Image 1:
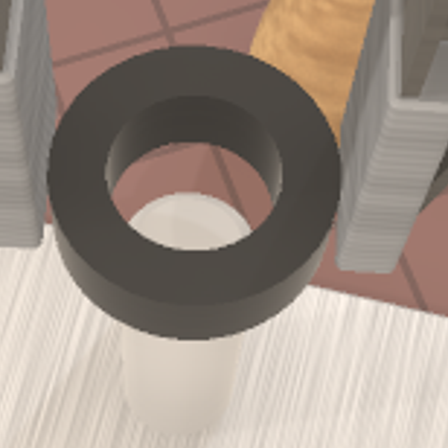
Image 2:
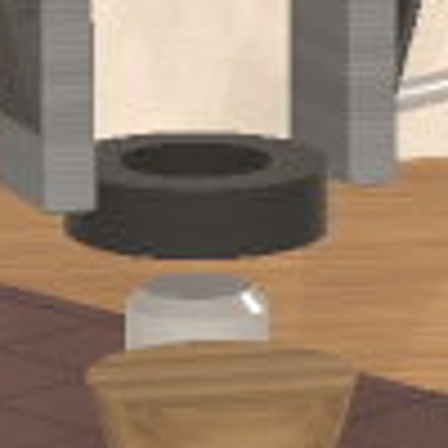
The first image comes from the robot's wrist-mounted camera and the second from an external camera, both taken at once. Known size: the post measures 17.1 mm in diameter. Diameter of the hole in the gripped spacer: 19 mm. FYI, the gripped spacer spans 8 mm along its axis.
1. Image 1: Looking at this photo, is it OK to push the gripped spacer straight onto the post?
Yes. It's lined up and straight, so slide it straight on.
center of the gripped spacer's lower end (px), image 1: (191, 214)
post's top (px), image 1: (188, 246)
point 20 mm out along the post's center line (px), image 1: (196, 145)
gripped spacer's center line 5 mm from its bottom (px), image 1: (193, 189)
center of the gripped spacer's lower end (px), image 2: (196, 229)
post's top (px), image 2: (196, 286)
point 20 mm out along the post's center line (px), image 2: (195, 122)
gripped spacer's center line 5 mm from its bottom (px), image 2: (195, 188)
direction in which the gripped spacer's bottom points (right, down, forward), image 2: [-0.02, 0.94, 0.33]
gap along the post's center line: 7 mm
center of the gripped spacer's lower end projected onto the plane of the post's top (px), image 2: (196, 286)
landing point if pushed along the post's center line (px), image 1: (188, 246)
